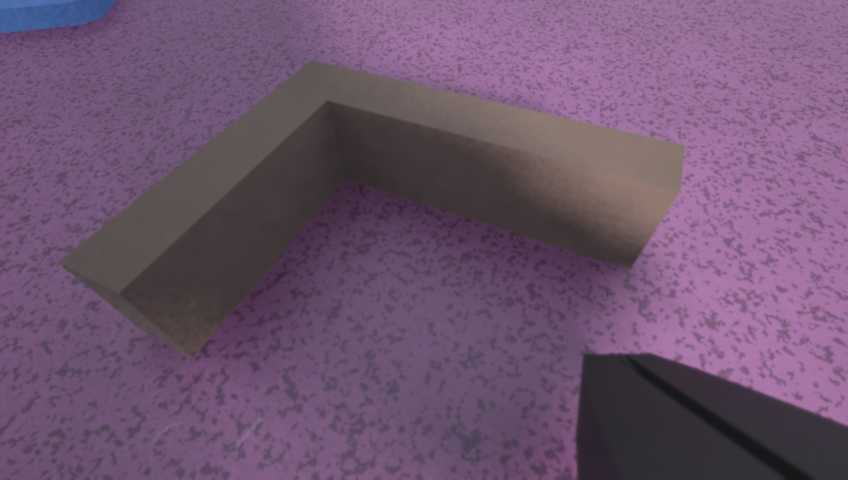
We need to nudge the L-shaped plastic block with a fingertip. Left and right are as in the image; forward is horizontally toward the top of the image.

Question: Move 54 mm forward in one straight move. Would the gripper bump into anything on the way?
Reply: Yes.

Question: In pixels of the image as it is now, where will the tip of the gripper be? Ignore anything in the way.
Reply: [559, 196]

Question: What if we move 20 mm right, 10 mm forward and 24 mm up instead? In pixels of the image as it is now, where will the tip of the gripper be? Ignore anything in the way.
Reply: [749, 269]

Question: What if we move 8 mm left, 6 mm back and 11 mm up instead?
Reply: [597, 382]

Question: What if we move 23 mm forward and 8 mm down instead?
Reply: [577, 302]
